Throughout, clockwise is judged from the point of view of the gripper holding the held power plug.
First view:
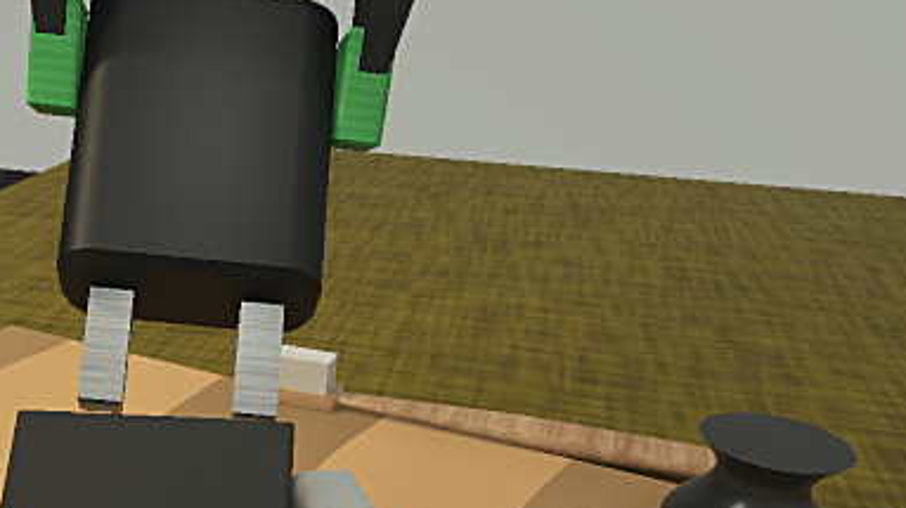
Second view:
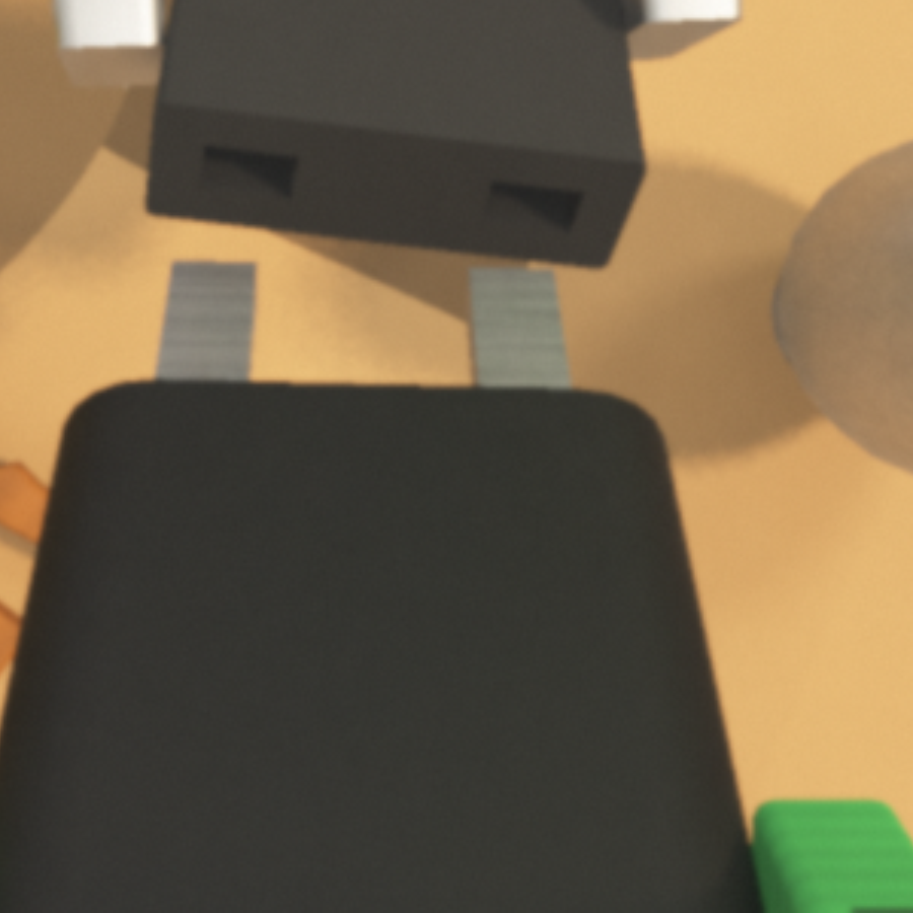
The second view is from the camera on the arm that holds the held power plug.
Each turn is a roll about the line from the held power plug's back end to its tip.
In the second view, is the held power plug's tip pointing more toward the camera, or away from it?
away
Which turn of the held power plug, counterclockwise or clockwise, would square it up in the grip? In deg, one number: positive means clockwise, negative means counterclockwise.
-2
